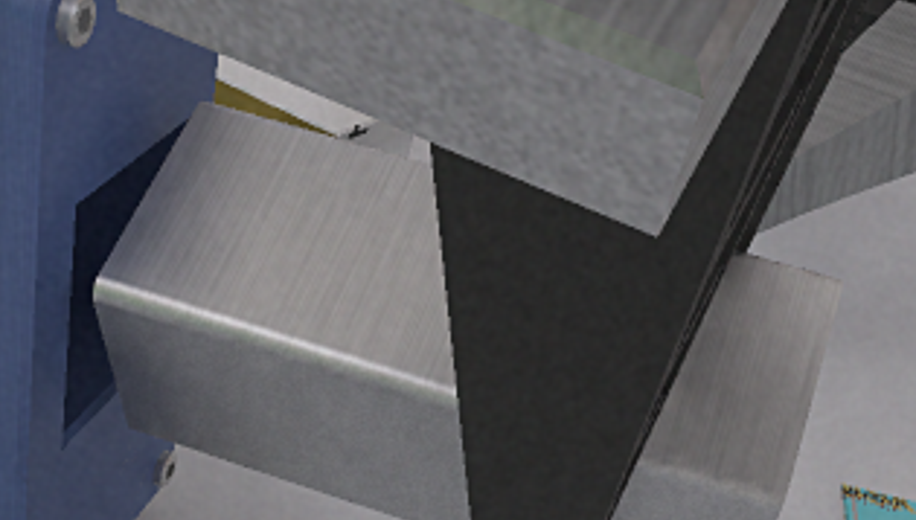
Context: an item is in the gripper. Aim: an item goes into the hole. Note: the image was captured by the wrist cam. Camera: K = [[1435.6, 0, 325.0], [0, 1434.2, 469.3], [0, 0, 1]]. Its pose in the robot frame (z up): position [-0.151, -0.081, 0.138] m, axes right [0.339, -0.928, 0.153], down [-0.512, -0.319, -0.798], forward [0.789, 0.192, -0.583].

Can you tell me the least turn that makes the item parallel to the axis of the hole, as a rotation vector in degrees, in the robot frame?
[1, 0, 0]
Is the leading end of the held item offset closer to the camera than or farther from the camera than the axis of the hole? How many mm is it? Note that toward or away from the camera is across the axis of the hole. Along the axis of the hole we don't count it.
1.7 mm closer
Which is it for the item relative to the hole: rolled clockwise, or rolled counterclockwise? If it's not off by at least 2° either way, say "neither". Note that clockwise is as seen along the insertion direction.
counterclockwise
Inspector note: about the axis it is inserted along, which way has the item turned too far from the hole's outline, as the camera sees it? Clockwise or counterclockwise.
counterclockwise
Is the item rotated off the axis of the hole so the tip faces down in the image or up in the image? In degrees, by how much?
1° down
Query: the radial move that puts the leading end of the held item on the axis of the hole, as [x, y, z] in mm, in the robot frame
[0.5, 0.0, -2.6]
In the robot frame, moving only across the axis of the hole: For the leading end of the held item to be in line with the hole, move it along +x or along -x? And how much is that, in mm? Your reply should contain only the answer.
0.5 mm +x
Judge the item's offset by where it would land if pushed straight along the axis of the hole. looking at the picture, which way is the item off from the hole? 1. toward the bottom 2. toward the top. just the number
2
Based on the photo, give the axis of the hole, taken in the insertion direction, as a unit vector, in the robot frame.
[0.00, 1.00, 0.00]
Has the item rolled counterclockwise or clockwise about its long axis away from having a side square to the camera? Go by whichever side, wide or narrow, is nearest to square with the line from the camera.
clockwise
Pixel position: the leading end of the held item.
(166, 270)
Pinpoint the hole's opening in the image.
(132, 276)
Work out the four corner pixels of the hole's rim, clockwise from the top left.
(79, 209), (195, 119), (173, 329), (65, 439)
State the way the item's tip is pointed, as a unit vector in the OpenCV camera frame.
[-0.93, -0.31, 0.20]
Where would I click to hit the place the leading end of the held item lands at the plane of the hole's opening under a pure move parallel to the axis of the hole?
(131, 259)
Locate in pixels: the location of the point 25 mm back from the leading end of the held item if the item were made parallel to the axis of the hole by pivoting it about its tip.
(361, 333)
